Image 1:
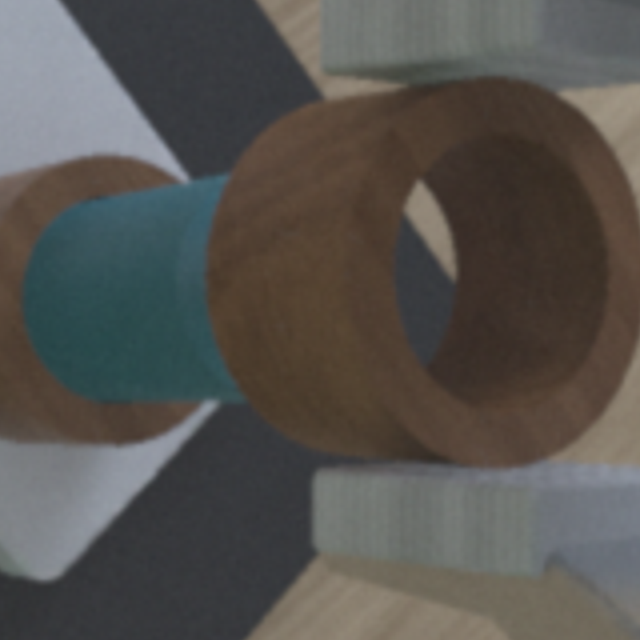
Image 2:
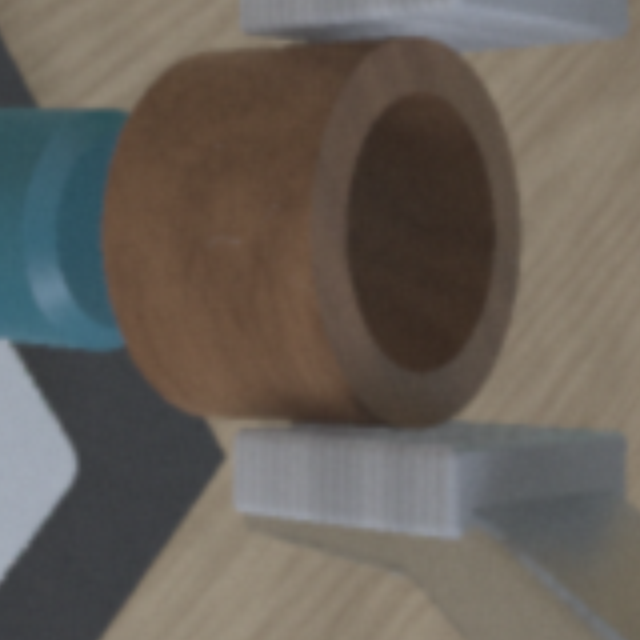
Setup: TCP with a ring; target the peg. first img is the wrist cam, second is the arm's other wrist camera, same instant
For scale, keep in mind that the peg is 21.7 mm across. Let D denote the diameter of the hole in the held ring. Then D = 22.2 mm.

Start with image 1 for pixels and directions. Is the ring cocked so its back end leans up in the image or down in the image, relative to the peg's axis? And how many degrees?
Down, 2°
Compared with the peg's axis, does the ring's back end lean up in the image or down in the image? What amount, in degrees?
Down, 2°
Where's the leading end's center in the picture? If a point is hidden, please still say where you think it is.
(356, 276)
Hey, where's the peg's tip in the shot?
(288, 283)
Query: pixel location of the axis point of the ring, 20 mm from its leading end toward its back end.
(503, 272)
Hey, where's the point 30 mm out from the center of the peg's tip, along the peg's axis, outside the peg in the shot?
(500, 262)
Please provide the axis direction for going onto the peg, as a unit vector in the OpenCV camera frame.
[-0.62, 0.07, 0.78]
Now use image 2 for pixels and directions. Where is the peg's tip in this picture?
(124, 229)
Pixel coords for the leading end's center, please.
(221, 234)
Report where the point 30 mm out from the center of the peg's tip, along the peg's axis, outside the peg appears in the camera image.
(409, 243)
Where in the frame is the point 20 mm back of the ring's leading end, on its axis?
(421, 232)
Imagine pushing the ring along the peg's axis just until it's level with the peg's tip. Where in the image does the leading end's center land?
(125, 229)
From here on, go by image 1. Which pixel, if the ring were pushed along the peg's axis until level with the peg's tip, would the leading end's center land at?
(286, 283)
